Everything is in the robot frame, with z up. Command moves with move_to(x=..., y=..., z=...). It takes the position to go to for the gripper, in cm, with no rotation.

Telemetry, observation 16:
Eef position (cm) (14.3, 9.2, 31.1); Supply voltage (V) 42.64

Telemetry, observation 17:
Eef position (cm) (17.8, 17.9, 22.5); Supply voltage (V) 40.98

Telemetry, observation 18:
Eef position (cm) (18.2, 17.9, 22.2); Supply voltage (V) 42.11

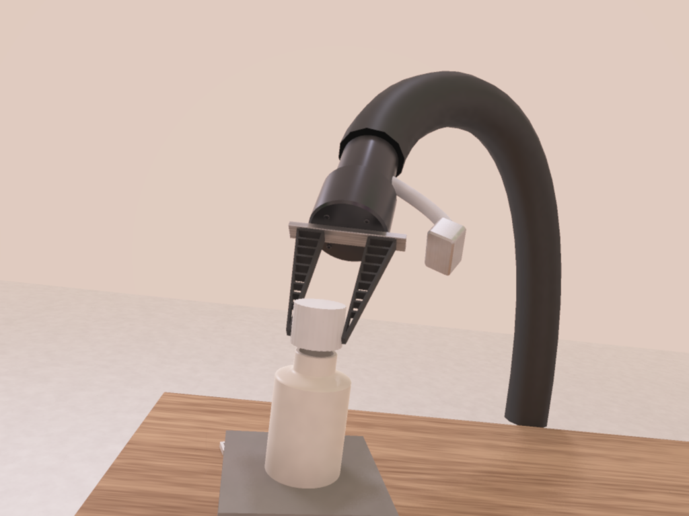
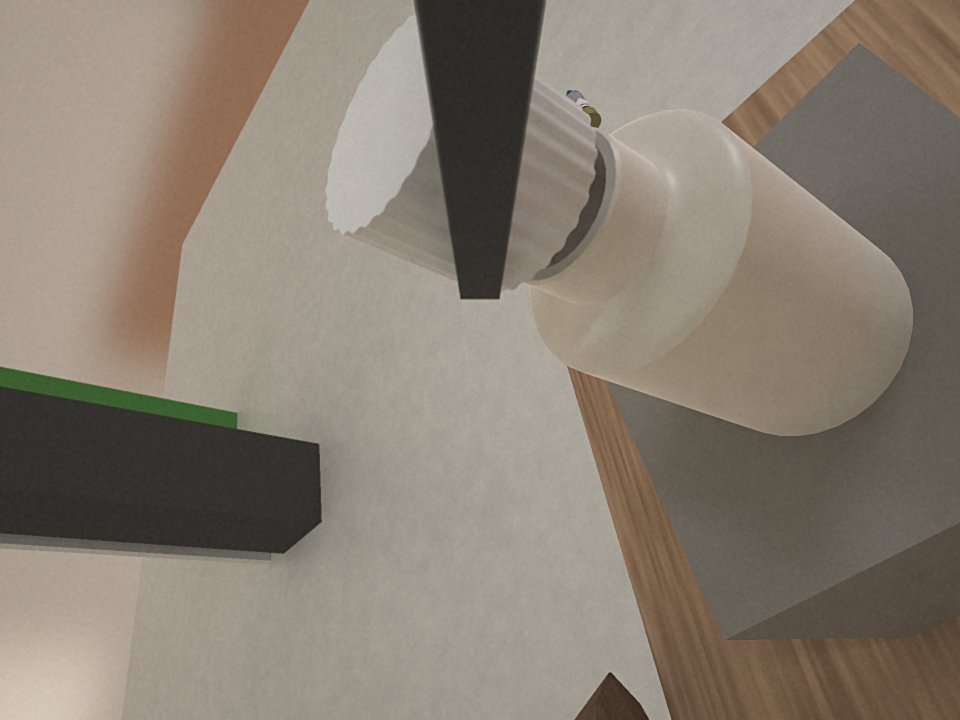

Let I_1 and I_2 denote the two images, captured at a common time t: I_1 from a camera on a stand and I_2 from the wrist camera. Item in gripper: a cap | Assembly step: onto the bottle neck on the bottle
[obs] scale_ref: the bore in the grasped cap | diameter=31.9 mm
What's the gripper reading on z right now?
22.2

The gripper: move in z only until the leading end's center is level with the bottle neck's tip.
move_to(x=18.2, y=17.9, z=21.6)

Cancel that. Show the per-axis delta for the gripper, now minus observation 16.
(3.9, 8.7, -8.9)

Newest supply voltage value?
42.11 V
